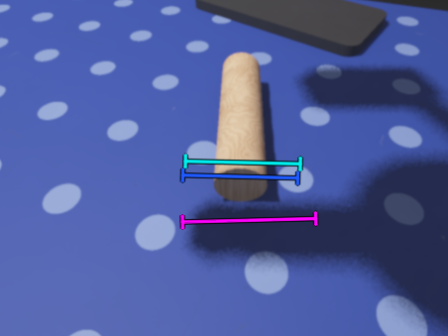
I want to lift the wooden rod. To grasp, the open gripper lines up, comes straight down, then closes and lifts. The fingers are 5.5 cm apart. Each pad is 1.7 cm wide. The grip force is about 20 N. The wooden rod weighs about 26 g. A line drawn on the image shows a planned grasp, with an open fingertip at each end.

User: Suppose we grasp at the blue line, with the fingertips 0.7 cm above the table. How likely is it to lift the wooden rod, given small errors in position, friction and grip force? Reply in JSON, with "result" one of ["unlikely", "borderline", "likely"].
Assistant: {"result": "likely"}
